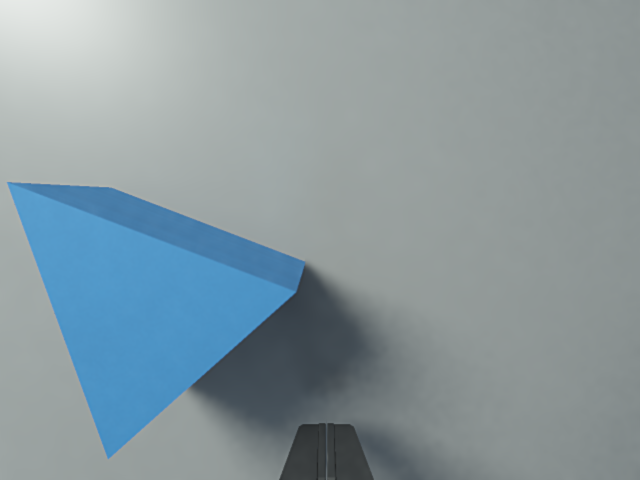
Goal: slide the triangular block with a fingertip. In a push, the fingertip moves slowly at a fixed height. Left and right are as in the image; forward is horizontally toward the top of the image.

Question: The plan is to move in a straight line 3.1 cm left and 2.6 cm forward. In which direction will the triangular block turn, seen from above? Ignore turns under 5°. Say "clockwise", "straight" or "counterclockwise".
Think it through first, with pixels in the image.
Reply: The push goes from (326, 430) to (194, 325).
In the image, it goes mostly left.
The center of mass is at (173, 292). Projected to the push's height, it's at (182, 286).
The push's line passes below the center of mass.
Pushing left, below the center of mass, turns it clockwise.
Answer: clockwise
